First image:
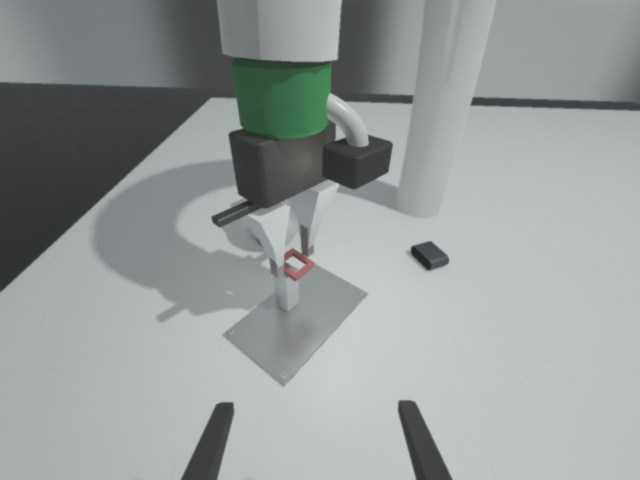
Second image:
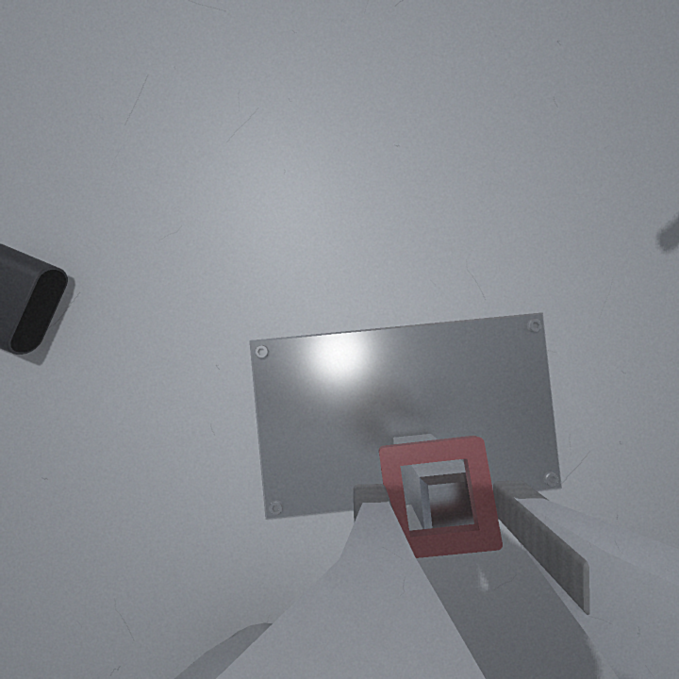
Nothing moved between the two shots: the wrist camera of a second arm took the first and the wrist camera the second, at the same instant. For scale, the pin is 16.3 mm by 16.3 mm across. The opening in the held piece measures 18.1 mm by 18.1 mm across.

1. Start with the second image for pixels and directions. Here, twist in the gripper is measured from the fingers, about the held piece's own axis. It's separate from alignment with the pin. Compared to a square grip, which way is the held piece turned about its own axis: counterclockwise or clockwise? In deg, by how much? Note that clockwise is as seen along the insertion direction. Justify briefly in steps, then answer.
Across its leading end, its midline runs from (384, 498) to (487, 487)
Square in the fingers, that would run from (384, 492) to (488, 492)
So it's rolled about 6° counterclockwise
Final answer: 6° counterclockwise
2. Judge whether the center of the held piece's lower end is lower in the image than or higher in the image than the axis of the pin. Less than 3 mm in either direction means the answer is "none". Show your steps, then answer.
Leading end at (435, 492), pin at (451, 505)
Gap along the axis ≈ 2.9 mm
Pushed straight on, it lands at (432, 488)
Its miss has a component of 16.5 px up in the image
Scale that way ≈ 3.5 px/mm
Offset = 16.5 / 3.5 = 4.7 mm
Final answer: higher
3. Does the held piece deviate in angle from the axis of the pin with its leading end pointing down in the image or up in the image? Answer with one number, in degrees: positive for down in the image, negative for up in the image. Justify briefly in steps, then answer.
Leading end at (435, 492)
10 mm back along its center line: (444, 504)
If it were straight, that would be at (447, 509)
The difference has a component of 5.1 px up in the image
At about 4.04 px/mm, that's 5.1 / 4.04 = 1.3 mm
Its rear end leans asin(1.3 / 10) = 7° that way, so its leading end points down in the image
Final answer: 7
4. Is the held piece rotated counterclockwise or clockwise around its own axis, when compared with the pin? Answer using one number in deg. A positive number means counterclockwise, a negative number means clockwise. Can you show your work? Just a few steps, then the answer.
Across its leading end, its midline runs from (384, 498) to (487, 487)
Matched to the pin, that would run from (384, 496) to (487, 488)
So it's rolled about 1° counterclockwise
Final answer: 1
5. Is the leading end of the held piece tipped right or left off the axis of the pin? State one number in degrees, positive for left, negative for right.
-5
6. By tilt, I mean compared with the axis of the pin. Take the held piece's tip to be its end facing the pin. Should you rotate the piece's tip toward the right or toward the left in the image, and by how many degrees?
Toward the left, 5°
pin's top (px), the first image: (285, 268)
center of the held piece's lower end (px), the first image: (293, 265)
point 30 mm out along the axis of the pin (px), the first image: (284, 242)
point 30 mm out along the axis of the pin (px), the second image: (503, 574)
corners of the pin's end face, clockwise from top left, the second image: (428, 485), (470, 480), (475, 524), (432, 529)
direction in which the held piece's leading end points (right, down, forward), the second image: [0.07, 0.15, 0.99]
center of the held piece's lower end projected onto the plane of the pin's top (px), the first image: (293, 268)
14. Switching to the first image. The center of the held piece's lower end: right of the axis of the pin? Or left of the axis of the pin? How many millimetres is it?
7.2 mm right
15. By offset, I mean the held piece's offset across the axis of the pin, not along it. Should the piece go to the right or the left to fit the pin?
It should go to the left.
